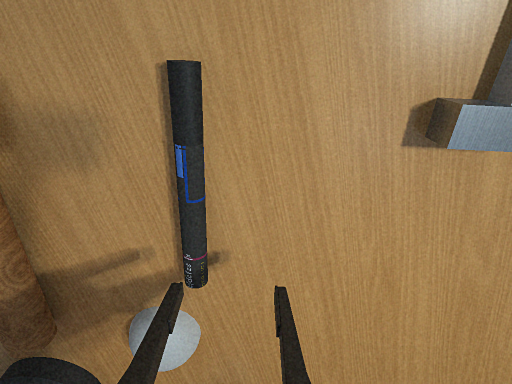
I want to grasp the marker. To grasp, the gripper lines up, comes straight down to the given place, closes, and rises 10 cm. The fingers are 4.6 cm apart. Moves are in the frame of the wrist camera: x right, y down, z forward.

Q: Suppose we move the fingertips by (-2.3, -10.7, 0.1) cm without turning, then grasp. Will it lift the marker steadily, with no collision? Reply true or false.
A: true

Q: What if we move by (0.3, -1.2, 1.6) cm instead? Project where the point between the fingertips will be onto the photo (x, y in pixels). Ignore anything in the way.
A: (237, 259)

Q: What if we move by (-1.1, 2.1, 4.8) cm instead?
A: (219, 296)

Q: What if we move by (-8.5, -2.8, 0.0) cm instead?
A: (62, 235)
